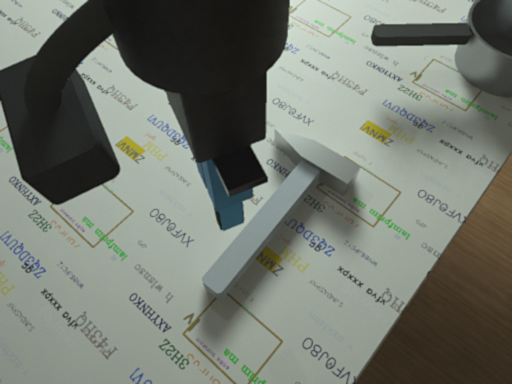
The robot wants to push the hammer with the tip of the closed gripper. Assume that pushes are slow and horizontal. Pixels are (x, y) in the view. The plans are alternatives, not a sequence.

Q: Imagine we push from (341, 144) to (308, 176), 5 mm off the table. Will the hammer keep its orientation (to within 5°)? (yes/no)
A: yes

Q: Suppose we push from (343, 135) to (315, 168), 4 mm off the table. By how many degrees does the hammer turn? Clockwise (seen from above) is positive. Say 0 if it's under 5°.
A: 0

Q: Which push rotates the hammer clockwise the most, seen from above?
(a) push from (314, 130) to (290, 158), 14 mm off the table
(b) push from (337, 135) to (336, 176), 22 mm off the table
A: (b)

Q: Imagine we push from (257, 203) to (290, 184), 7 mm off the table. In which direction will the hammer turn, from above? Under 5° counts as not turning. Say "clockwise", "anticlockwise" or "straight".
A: anticlockwise

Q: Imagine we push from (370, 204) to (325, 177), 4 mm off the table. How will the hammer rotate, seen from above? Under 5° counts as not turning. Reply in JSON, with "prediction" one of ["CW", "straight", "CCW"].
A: {"prediction": "straight"}
